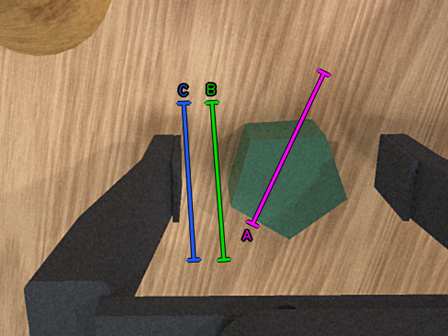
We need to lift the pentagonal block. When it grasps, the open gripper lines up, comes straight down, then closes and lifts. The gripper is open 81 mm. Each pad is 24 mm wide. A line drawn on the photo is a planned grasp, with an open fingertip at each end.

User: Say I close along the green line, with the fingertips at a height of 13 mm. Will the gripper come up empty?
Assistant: Yes.
